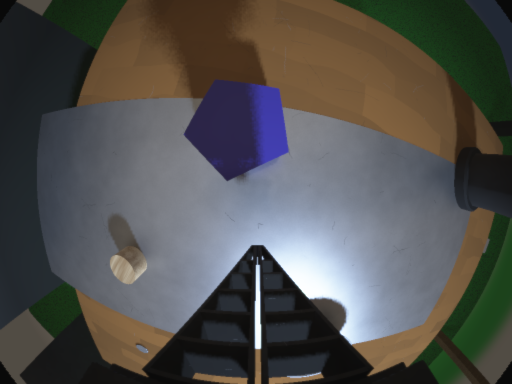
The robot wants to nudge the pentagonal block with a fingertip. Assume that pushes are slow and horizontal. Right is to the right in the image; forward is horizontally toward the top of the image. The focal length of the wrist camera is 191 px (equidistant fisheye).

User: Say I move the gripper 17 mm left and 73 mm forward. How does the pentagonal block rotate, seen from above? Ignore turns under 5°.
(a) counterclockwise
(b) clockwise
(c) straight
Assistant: b

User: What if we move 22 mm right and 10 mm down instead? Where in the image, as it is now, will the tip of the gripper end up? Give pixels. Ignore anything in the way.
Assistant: (287, 243)

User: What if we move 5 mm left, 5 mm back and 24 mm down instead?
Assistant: (251, 242)

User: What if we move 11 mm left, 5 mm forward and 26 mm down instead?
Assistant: (243, 230)
